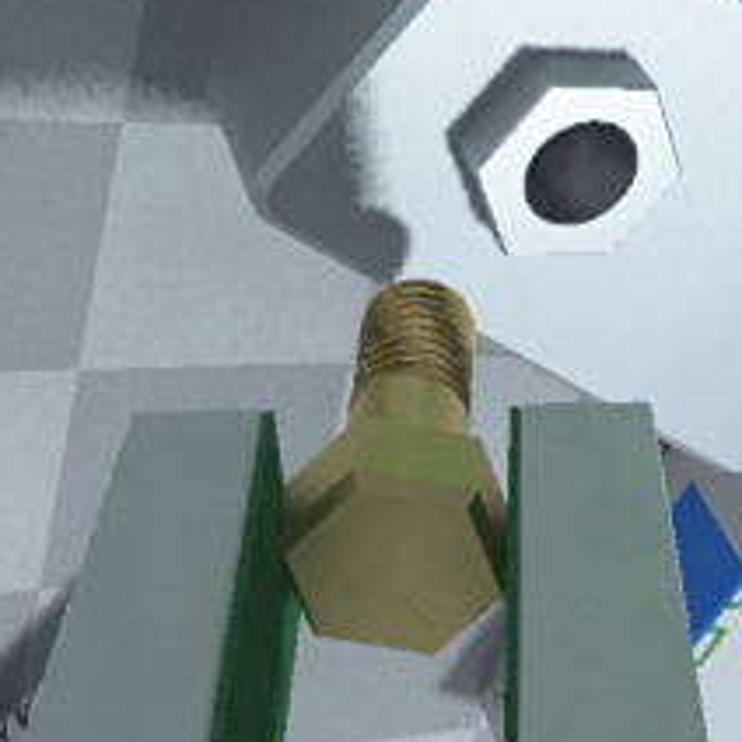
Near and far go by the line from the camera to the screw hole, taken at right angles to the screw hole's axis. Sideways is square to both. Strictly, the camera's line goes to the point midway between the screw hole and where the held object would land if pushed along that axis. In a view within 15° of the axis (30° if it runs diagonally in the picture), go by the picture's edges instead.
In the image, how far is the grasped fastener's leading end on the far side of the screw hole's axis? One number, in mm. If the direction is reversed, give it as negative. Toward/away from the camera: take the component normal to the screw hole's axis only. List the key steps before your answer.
Tip at (418,323), screw hole at (581,173)
Gap along the axis ≈ 2.8 mm
Pushed straight in, it lands at (409,304)
Its miss has a component of 24.9 px to the far side
Scale that way ≈ 8.67 px/mm
Offset = 24.9 / 8.67 = 2.9 mm
=> +2.9

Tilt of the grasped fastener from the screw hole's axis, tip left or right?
Right

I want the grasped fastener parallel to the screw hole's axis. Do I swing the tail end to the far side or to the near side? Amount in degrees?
Far side, 13°

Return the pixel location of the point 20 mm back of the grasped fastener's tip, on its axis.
(403,474)

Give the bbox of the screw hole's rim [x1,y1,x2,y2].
[522, 119, 638, 225]

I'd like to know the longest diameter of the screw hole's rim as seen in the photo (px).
125 px

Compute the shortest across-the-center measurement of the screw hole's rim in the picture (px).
96 px

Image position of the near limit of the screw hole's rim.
(558,130)

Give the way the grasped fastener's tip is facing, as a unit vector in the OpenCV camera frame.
[-0.02, -0.39, 0.92]

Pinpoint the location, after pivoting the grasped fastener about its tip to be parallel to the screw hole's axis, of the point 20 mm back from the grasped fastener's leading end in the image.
(494,479)

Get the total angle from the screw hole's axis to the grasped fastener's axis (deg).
21°
